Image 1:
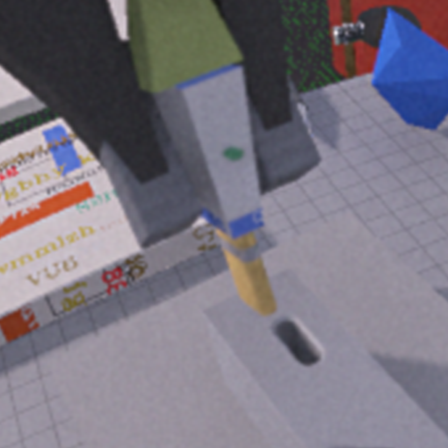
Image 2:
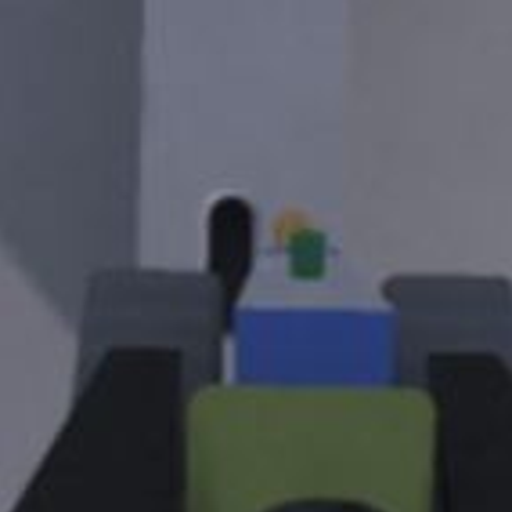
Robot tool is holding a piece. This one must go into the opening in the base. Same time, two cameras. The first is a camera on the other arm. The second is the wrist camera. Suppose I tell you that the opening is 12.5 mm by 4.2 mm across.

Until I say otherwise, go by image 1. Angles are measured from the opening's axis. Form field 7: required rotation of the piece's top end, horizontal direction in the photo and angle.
Right, 6°
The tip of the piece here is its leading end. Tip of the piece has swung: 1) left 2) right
2
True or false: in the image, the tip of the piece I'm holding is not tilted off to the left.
True
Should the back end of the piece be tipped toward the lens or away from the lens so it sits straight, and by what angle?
Toward the lens, 17°
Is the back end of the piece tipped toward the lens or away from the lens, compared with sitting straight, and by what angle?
Away from the lens, 17°
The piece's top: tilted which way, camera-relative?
Away from the camera.
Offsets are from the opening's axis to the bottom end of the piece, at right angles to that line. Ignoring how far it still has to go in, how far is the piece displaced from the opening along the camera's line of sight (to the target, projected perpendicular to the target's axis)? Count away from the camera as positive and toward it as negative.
-1.5 mm
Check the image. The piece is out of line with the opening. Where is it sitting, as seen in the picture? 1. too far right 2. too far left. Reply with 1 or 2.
2
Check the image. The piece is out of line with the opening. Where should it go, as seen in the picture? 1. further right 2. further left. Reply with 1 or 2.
1
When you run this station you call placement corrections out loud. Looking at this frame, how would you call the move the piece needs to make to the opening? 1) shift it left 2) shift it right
2
